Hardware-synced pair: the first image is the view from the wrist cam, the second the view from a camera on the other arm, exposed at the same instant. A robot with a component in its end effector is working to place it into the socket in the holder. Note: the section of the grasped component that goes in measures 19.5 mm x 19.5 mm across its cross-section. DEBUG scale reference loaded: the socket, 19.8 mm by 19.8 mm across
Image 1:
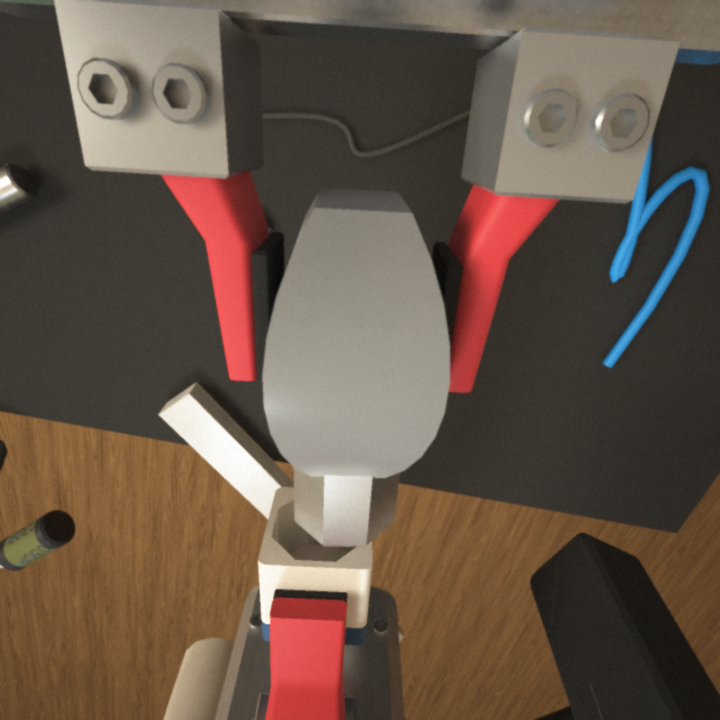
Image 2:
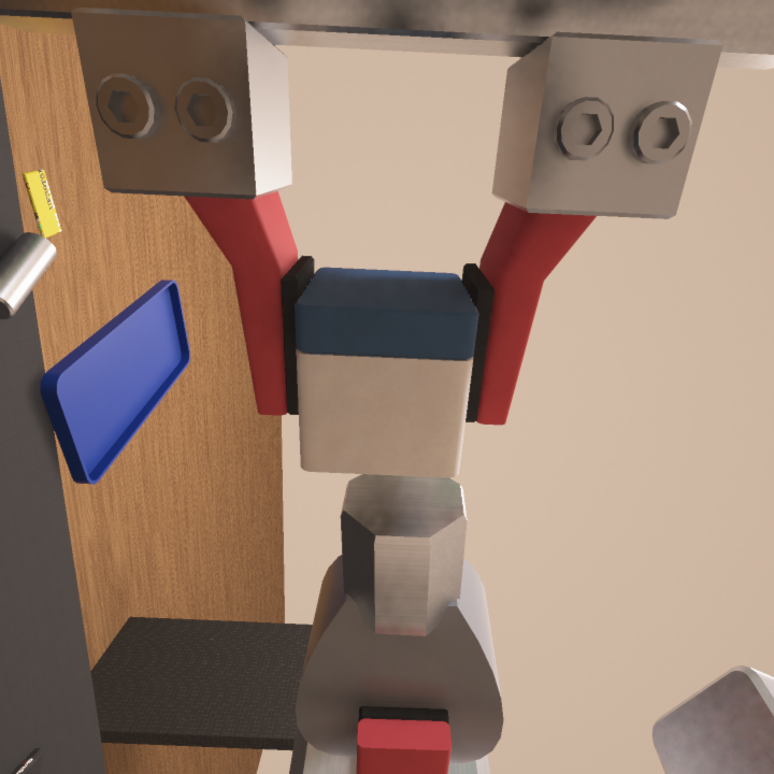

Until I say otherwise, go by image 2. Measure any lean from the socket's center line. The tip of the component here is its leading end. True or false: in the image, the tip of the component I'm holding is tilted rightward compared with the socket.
False
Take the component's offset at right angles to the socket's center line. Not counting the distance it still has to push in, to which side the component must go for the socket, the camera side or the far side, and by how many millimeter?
To the far side, 5.1 mm.
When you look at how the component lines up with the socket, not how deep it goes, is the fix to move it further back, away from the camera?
Yes
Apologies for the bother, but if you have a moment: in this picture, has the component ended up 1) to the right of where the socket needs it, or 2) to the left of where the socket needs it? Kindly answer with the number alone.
1
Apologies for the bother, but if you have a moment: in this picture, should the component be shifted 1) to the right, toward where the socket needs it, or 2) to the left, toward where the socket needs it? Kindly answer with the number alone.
2
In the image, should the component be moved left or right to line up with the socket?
Left
